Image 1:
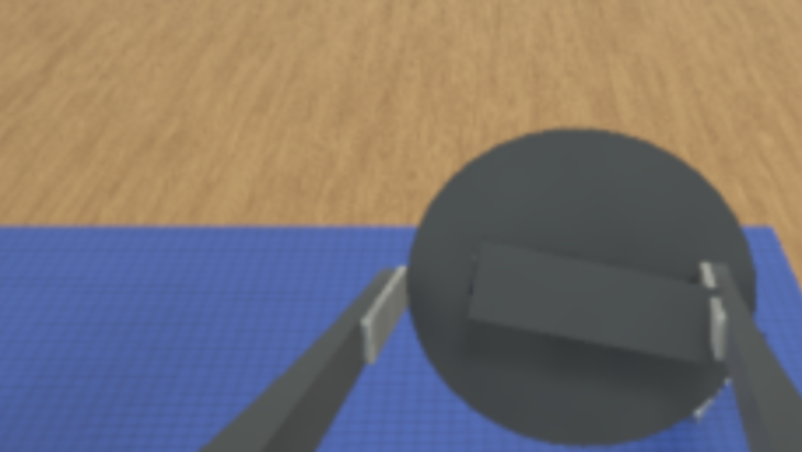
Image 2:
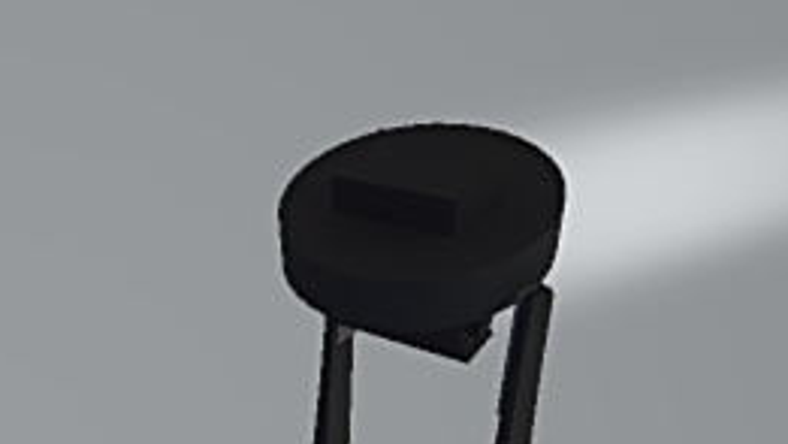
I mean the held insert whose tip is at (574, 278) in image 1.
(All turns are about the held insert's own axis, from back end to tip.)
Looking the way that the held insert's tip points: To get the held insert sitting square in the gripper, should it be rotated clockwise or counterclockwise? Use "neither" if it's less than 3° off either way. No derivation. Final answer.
Counterclockwise
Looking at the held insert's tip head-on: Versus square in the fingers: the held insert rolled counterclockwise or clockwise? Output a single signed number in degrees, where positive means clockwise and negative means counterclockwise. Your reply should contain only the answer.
-12.6
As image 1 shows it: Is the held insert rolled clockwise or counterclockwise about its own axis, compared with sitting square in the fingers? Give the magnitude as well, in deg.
Clockwise, 12.6°
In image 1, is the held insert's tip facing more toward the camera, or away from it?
Away
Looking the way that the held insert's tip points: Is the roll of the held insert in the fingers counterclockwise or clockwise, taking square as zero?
Clockwise
